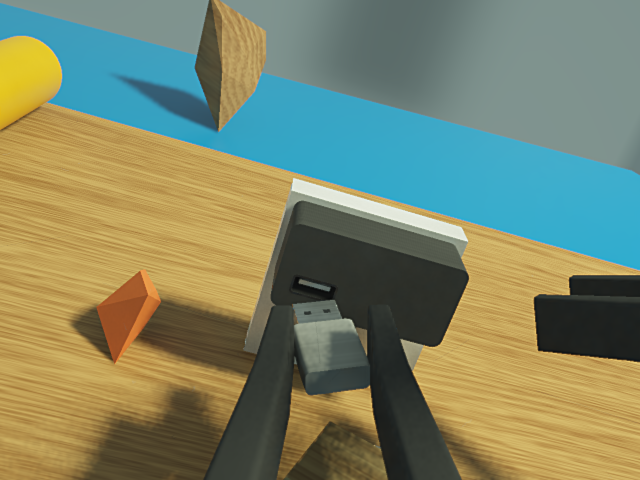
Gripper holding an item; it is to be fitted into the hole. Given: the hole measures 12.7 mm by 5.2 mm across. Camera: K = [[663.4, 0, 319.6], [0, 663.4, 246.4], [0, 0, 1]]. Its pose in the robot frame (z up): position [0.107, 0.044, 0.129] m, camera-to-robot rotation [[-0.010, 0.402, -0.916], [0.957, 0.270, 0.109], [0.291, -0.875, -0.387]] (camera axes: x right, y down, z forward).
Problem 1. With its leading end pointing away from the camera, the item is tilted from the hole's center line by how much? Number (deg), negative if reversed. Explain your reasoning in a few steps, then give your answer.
Leading end at (313, 308)
30 mm back along its center line: (335, 372)
If it were straight, that would be at (311, 369)
The difference has a component of 3.4 px away from the camera
At about 3.51 px/mm, that's 3.4 / 3.51 = 1.0 mm
Its back end leans asin(1.0 / 30) = 2° that way, so its leading end points toward the camera
Answer: -2

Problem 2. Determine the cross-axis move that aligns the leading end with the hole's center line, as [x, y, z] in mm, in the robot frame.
[0.0, 0.0, -1.0]

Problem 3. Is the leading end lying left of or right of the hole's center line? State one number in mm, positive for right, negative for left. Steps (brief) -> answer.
Leading end at (313, 308), hole at (313, 289)
Gap along the axis ≈ 13.6 mm
Pushed straight in, it lands at (314, 286)
Its miss has a component of 0.8 px right
Scale that way ≈ 3.34 px/mm
Offset = 0.8 / 3.34 = 0.2 mm
Answer: 0.2

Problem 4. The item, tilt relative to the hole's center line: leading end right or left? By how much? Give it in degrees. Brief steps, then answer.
Leading end at (313, 308)
30 mm back along its center line: (335, 372)
If it were straight, that would be at (311, 369)
The difference has a component of 24.5 px right
At about 4.17 px/mm, that's 24.5 / 4.17 = 5.9 mm
Its back end leans asin(5.9 / 30) = 11° that way, so its leading end points left
Answer: Left, 11°

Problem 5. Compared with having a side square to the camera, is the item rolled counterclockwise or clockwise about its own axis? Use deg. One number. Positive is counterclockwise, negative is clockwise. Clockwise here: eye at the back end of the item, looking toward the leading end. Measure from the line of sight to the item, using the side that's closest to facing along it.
-15

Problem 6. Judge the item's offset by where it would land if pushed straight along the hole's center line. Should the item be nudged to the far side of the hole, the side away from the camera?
Yes

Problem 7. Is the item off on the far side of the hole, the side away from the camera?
No

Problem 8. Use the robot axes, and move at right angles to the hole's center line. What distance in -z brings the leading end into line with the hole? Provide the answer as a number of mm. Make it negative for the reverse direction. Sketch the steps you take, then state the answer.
Move right ≈ -0.2 mm, along [0.00, 0.97, 0.25]
Move away from the camera ≈ 1.0 mm, along [0.00, 0.25, -0.97]
z: -0.2 × 0.25 + 1.0 × -0.97 = -1.0 mm
Answer: 1.0

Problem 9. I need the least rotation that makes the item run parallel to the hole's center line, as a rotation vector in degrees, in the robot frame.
[0, 1, -11]

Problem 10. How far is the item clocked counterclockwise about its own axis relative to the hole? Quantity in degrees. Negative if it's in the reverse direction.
18

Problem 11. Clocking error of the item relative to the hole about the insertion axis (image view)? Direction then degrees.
CCW 18 deg
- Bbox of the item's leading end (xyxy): [292, 299, 334, 317]
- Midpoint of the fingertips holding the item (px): (330, 332)
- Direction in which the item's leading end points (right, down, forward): [-0.19, -0.43, 0.88]
